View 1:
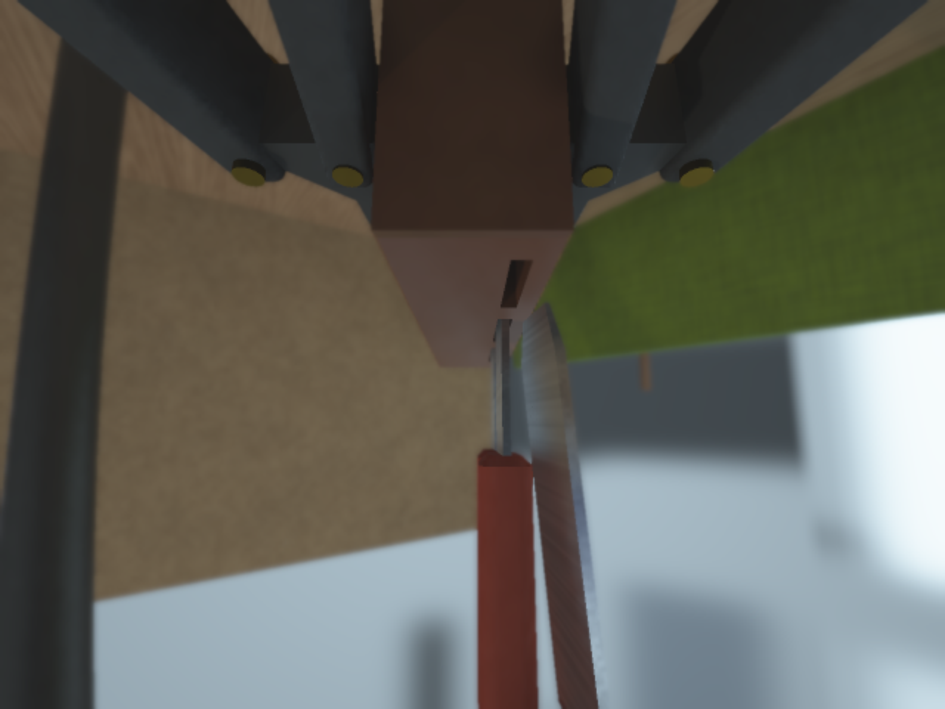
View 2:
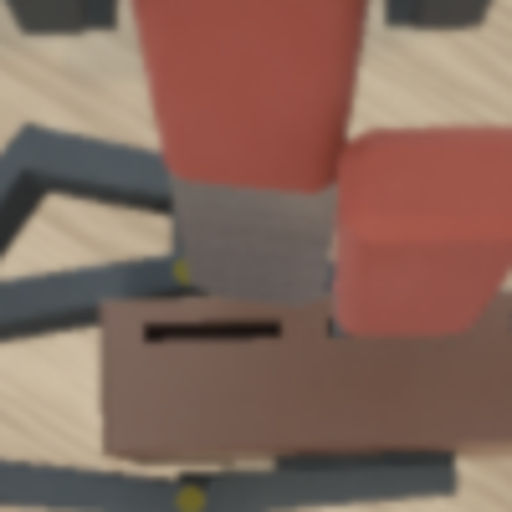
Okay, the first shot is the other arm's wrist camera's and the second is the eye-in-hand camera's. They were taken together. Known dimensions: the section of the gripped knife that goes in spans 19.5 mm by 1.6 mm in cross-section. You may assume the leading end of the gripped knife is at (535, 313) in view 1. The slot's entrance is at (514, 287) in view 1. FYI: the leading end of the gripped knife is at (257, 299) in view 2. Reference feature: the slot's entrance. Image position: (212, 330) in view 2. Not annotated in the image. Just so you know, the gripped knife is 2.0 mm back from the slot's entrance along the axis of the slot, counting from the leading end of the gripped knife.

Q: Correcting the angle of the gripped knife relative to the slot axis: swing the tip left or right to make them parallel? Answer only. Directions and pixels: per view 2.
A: Right
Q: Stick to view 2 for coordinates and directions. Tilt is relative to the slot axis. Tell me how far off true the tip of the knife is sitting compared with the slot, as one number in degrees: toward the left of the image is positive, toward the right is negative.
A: 2.4°
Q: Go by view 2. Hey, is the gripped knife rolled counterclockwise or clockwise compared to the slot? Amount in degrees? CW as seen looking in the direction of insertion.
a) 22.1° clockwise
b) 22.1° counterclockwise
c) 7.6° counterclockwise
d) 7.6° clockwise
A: d
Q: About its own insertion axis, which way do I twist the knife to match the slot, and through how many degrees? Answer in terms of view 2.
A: Counterclockwise, through 7.6 degrees.
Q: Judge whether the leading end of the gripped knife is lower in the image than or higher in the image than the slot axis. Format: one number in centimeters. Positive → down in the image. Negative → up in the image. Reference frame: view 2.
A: -0.45
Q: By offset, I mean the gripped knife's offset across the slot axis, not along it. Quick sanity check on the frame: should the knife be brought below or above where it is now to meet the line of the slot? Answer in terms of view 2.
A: Below
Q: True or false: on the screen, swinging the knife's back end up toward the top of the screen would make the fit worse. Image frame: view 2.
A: True
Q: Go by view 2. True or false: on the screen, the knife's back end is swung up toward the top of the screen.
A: True
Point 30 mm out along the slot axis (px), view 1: (518, 488)
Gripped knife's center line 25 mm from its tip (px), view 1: (552, 461)
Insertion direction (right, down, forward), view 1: [0.00, -0.98, 0.19]
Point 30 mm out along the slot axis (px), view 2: (194, 299)
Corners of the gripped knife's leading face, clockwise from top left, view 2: (215, 292), (300, 301), (300, 306), (214, 297)
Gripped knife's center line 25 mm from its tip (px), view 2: (256, 253)
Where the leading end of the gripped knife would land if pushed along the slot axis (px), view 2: (258, 301)
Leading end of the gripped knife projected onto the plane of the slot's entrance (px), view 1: (534, 302)
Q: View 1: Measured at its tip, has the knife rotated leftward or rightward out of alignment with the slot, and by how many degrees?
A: Leftward, 4.8°
